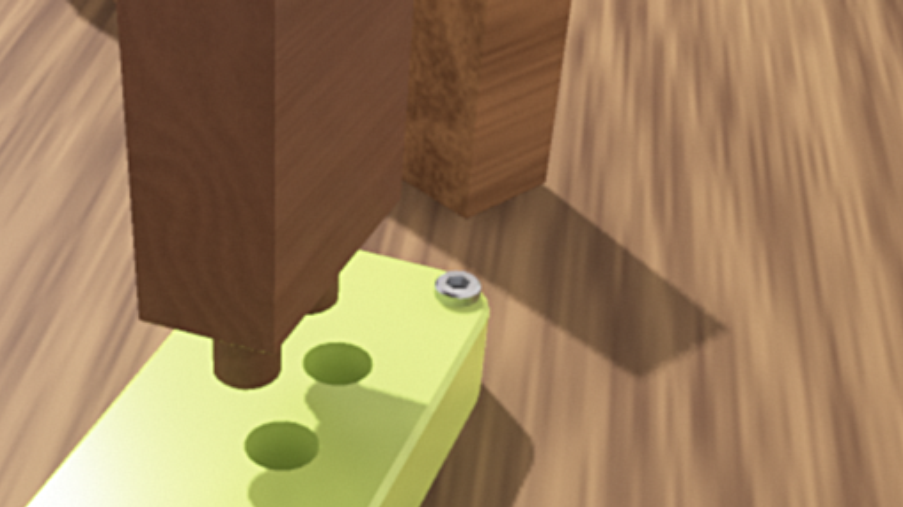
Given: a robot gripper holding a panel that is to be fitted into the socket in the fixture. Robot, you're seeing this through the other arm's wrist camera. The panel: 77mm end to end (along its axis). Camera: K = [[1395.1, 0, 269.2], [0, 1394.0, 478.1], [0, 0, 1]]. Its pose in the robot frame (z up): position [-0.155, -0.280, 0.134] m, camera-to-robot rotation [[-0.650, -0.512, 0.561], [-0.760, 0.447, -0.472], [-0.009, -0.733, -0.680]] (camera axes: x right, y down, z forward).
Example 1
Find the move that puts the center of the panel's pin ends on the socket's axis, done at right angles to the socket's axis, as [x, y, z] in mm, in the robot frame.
[-4.2, -1.9, 0.0]
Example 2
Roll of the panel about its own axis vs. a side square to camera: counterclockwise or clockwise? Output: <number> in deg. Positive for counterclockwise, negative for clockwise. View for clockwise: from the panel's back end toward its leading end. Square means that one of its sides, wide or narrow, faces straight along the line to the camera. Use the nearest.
-24
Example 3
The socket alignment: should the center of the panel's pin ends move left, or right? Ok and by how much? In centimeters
0.42 cm right
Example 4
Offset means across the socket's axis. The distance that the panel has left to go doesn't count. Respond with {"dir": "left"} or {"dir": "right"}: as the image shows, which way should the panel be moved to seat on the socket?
{"dir": "right"}
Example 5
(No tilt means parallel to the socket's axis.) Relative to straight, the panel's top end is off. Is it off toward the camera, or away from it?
away
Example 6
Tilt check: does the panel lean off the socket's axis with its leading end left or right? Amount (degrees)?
0°
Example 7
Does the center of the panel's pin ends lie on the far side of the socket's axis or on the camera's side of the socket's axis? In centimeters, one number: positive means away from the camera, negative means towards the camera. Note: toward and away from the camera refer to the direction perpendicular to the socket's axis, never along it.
0.19
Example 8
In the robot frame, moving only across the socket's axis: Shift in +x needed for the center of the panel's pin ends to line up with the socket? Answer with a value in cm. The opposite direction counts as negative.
-0.42
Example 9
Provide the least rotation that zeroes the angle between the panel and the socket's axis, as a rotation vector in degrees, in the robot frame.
[-3, -2, 0]
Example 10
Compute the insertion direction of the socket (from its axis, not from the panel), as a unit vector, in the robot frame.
[0.00, 0.00, -1.00]
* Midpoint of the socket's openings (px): (310,402)
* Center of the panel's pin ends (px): (278,335)
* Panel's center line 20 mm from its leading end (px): (278,191)
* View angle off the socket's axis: 50°
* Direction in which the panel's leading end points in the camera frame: [0.00, 0.77, 0.63]
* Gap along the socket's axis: 0.94 cm
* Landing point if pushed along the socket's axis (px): (278,393)
